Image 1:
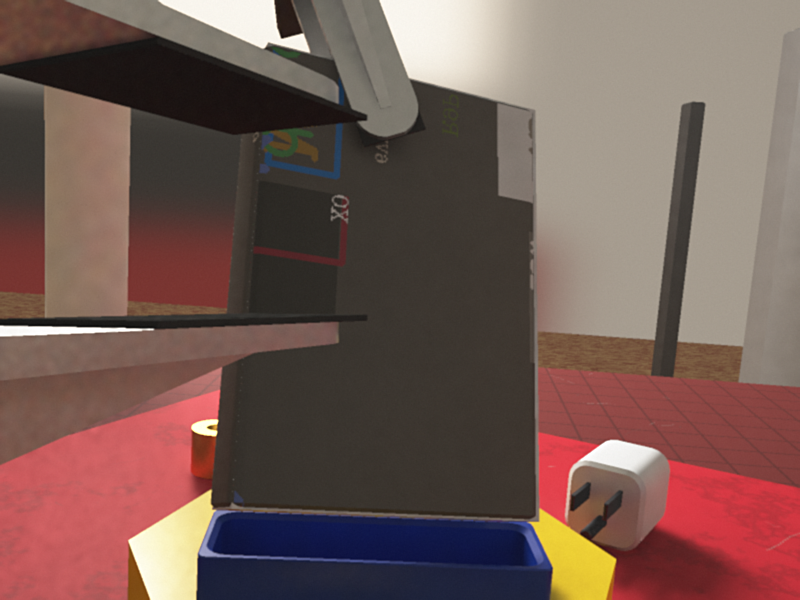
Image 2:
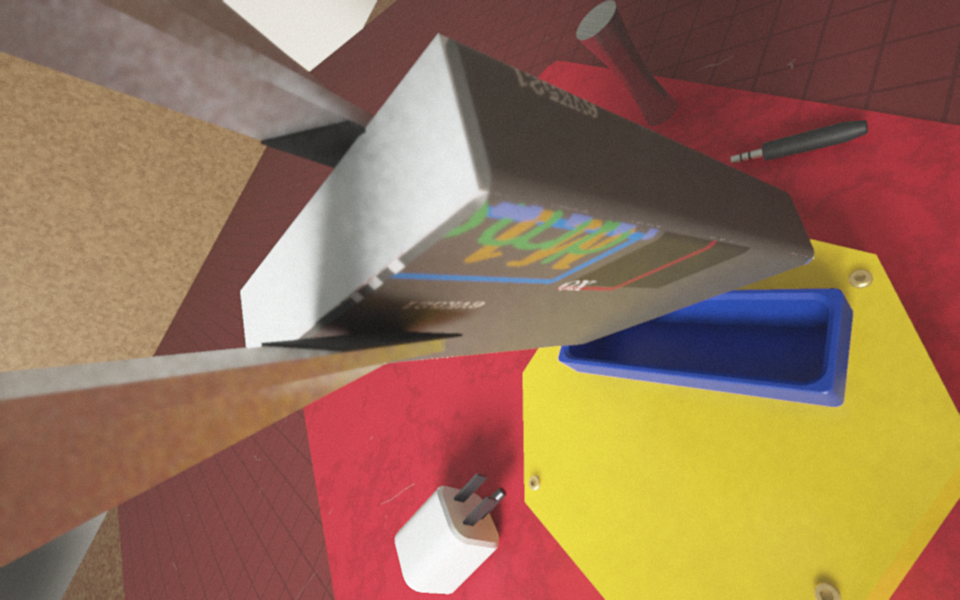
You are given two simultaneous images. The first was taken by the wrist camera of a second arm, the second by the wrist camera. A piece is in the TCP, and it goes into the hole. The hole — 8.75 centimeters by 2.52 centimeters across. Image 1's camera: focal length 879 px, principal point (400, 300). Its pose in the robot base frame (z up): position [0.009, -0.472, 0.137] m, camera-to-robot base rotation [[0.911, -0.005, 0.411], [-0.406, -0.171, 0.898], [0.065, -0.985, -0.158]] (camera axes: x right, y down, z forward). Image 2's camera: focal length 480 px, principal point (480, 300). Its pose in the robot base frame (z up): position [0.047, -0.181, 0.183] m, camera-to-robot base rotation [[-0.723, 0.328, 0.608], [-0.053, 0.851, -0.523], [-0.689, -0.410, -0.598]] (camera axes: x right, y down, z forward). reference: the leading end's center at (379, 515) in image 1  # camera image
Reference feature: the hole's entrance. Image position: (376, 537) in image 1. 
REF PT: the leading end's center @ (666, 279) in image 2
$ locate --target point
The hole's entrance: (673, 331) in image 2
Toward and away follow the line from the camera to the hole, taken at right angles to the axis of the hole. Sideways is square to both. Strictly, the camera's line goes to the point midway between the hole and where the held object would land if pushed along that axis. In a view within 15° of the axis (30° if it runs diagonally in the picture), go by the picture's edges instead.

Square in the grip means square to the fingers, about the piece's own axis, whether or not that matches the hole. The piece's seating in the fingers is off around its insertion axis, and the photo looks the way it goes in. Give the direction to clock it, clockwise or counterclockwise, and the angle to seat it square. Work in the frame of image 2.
clockwise, 20°

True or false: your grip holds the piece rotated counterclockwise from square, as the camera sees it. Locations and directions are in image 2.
True

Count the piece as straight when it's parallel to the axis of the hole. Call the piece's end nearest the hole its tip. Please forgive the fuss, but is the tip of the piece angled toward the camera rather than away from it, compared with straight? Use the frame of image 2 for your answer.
No

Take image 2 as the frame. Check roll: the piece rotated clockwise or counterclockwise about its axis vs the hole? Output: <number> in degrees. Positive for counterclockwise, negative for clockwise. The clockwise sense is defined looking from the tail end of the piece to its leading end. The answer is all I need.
20

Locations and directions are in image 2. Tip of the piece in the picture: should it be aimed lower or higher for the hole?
lower

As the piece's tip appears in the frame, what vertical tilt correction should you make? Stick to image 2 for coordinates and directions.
Tip tilted down
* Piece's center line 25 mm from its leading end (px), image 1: (382, 419)
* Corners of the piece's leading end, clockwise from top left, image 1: (209, 509), (229, 508), (537, 521), (499, 521)
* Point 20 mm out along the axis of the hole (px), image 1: (380, 468)
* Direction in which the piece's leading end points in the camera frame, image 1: [-0.03, 0.97, -0.26]
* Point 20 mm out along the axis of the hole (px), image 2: (645, 308)
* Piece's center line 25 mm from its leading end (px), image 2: (625, 277)
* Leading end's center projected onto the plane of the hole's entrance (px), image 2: (681, 294)
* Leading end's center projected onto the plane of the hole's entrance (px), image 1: (376, 560)

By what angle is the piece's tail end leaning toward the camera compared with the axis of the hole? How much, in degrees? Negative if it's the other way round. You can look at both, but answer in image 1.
-24

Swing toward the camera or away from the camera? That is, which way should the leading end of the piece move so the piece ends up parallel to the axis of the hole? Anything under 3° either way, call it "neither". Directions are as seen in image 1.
Away

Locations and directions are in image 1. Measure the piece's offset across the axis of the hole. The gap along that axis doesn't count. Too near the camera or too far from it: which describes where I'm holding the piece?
Too near the camera.

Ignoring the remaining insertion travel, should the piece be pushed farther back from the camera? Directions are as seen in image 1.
Yes.

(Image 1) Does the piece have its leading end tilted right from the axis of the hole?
Yes

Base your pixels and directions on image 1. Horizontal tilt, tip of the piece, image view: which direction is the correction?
Left
